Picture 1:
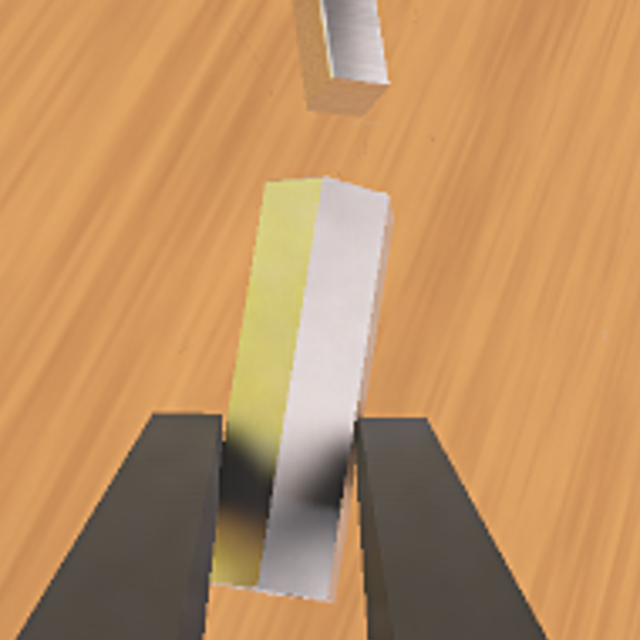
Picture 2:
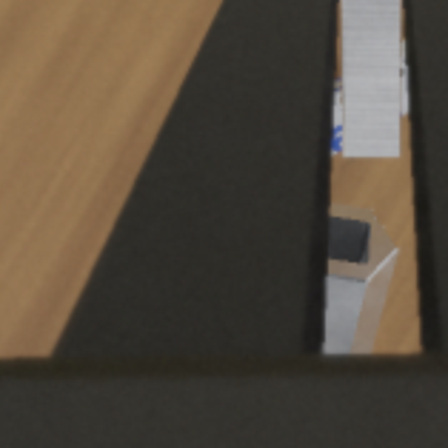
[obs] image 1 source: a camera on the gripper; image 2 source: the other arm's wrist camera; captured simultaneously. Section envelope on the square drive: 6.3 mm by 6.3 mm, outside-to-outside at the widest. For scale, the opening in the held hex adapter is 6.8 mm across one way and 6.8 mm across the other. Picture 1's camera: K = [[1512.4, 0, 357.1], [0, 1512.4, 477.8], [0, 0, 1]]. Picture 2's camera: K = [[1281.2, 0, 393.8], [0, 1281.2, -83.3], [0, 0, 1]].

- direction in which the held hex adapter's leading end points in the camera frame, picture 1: [0.15, -0.98, 0.11]
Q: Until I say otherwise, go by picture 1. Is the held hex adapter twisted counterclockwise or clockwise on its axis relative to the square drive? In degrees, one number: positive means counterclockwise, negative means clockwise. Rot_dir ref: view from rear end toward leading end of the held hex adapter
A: 0.9
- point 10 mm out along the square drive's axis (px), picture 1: (361, 190)
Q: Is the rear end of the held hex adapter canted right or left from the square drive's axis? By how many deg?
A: left, 16.8°
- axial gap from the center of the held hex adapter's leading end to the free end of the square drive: 11.3 mm
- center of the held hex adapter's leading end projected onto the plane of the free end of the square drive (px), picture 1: (316, 92)
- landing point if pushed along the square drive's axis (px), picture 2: (339, 146)
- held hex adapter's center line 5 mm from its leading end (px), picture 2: (333, 270)
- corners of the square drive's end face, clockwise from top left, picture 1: (331, 77), (390, 84), (362, 117), (305, 110)
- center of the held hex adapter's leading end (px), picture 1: (331, 197)
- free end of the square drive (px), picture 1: (347, 97)
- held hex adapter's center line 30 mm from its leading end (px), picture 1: (282, 509)
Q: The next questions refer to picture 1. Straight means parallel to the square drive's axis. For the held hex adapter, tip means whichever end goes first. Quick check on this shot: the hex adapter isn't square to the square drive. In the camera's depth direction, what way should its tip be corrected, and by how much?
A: Away from the camera, 8.5°
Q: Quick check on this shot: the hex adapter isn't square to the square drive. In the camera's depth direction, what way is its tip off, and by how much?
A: Toward the camera, 8.5°
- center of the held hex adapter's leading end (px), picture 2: (340, 238)
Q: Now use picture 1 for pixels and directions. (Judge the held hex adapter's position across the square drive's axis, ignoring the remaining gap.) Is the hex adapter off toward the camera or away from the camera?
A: toward the camera
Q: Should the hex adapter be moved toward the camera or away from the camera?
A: away from the camera
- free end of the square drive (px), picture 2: (371, 144)
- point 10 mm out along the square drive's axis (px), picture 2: (371, 226)
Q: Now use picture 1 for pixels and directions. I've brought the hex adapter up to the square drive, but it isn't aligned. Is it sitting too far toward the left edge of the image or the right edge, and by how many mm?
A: The left edge, 2.9 mm
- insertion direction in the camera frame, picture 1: [-0.13, -0.96, 0.26]
